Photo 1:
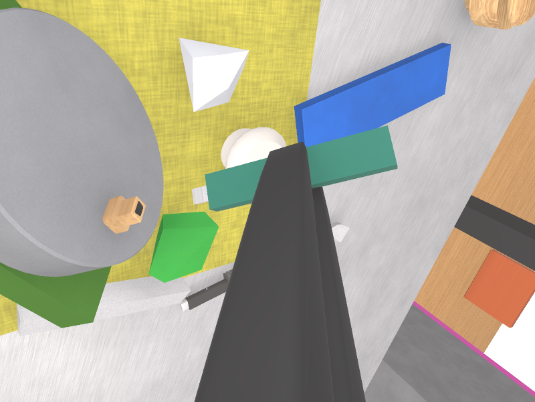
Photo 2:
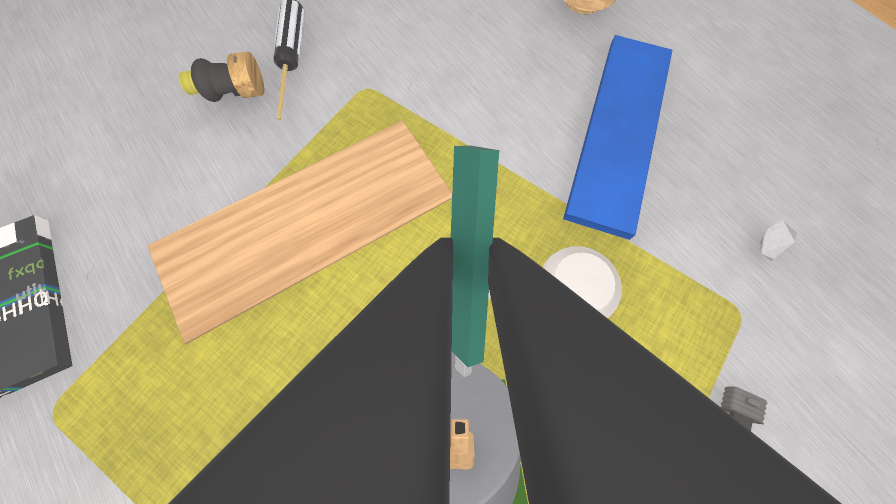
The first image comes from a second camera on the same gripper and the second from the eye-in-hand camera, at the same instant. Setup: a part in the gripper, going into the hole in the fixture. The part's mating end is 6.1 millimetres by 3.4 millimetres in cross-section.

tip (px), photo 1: [194, 197]
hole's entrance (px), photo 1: [139, 209]
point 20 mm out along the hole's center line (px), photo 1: [182, 197]
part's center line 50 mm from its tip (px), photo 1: [322, 164]
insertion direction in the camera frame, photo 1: [-0.92, 0.23, 0.31]
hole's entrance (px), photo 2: [460, 427]
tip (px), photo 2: [463, 371]
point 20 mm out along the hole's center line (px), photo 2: [461, 382]
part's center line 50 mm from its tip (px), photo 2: [471, 229]
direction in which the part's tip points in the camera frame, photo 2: [-0.04, 0.94, 0.33]
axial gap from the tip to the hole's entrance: 25.4 mm
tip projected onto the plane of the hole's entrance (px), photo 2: [461, 430]
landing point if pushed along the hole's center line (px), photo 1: [139, 212]
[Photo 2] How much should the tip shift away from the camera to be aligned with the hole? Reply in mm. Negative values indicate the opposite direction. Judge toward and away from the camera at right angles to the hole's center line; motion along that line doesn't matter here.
1.3
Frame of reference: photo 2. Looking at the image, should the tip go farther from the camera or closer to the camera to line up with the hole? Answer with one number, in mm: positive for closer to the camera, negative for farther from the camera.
-1.3
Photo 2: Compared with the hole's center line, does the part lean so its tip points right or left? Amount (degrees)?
left, 1°
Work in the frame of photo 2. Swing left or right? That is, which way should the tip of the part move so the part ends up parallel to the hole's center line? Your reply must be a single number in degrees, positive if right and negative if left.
1
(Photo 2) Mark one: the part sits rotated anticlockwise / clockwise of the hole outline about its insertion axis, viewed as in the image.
anticlockwise
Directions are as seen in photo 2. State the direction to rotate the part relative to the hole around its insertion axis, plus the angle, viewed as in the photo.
clockwise, 31°
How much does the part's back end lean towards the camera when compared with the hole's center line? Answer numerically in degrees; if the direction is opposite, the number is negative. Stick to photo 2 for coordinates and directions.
0
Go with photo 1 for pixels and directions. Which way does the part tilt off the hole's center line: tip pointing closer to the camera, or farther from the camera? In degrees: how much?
closer, 1°
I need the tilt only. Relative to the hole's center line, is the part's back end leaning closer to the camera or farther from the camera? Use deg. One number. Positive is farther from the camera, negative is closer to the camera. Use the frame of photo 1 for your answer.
1
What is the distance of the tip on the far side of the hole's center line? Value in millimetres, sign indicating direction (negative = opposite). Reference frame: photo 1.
-0.6
